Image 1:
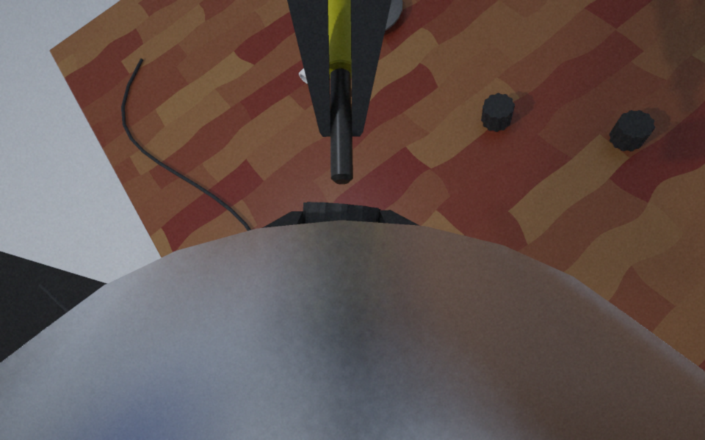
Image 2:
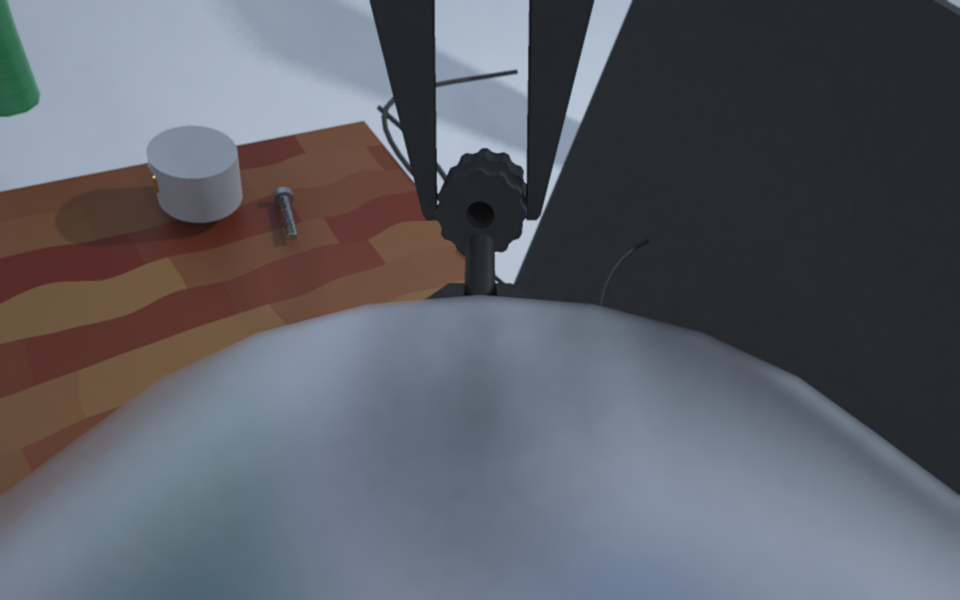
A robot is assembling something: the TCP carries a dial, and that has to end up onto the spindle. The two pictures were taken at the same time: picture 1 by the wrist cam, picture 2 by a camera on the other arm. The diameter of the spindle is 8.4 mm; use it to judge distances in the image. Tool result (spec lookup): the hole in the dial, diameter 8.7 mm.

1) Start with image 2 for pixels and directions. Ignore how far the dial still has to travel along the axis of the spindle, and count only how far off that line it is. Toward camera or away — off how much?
1.9 mm toward the camera.

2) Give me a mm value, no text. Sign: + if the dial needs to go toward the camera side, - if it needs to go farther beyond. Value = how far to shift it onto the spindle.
-1.9

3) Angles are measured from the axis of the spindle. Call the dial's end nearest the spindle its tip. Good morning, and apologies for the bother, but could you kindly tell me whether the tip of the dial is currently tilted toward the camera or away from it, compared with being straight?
Toward

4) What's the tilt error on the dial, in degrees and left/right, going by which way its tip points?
6° left

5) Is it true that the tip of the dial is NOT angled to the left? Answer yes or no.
no
